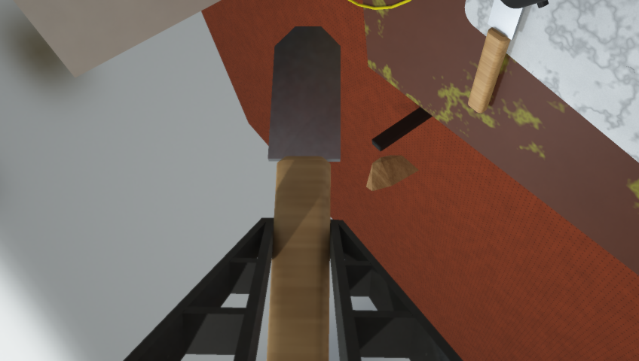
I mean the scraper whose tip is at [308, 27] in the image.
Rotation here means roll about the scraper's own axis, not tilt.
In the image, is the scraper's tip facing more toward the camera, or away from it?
away
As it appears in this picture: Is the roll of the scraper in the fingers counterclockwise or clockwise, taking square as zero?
counterclockwise
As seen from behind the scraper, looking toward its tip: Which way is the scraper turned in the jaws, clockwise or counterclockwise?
counterclockwise
